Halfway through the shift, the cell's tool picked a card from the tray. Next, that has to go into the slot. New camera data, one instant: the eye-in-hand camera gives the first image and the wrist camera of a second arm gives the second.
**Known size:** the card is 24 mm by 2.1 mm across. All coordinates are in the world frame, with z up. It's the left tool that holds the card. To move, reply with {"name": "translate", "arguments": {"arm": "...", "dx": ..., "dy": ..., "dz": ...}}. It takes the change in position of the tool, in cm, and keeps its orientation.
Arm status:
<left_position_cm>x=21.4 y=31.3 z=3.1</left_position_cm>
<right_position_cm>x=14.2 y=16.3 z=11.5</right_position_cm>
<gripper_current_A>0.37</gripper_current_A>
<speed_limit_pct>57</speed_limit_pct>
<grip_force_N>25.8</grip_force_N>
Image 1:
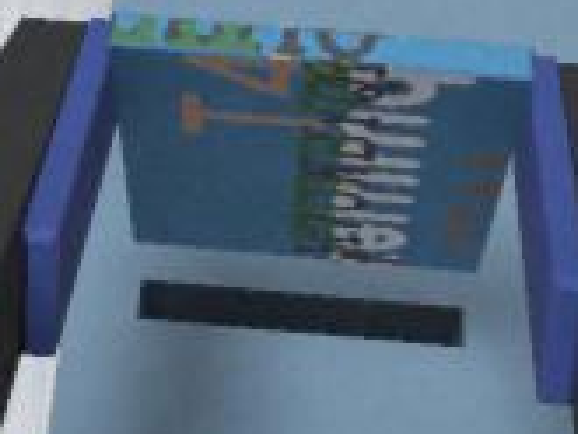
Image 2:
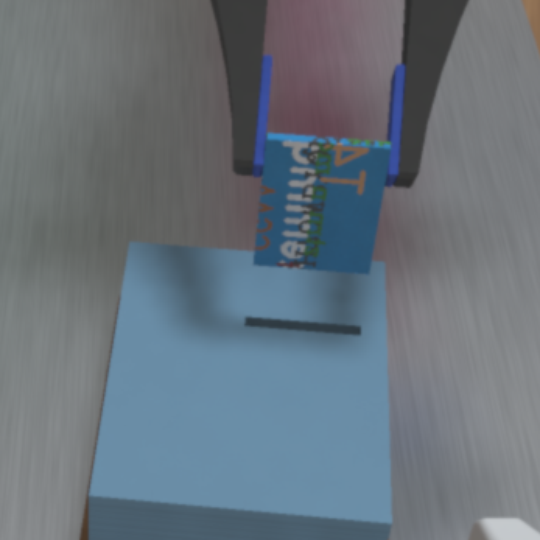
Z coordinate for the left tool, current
3.1 cm
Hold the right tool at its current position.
{"name": "translate", "arguments": {"arm": "right", "dx": 0.0, "dy": 0.0, "dz": 0.0}}
